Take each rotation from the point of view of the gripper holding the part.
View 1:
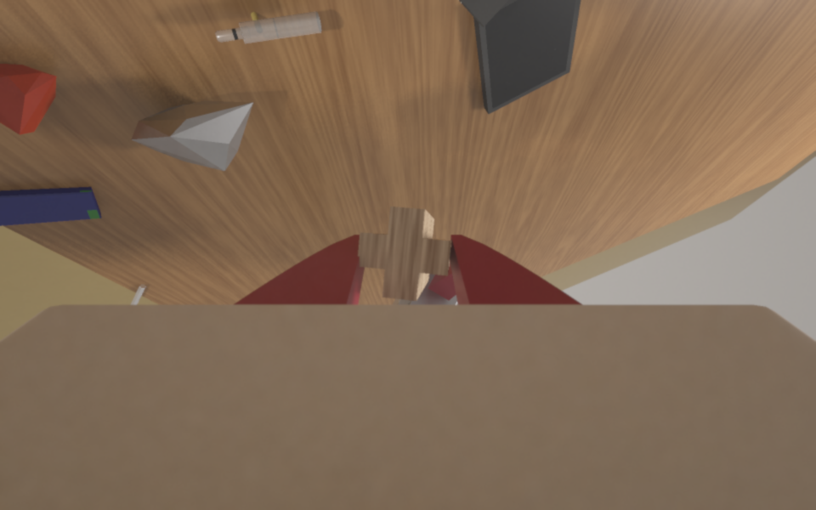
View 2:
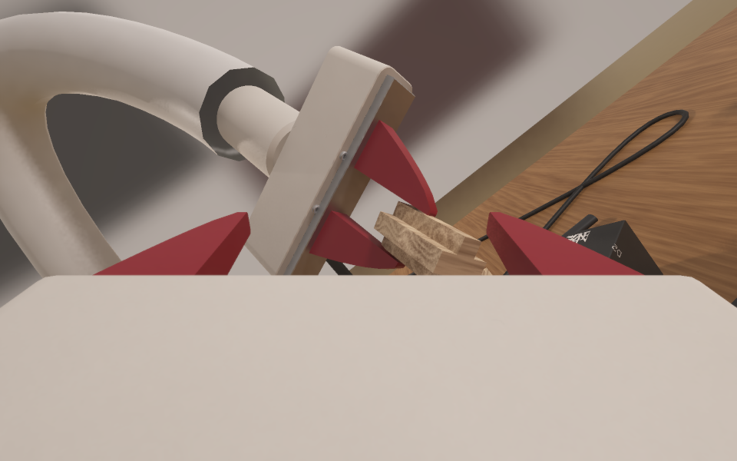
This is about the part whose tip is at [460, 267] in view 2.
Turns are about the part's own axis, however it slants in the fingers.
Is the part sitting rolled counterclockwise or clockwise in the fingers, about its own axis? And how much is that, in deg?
Clockwise, 5.3°
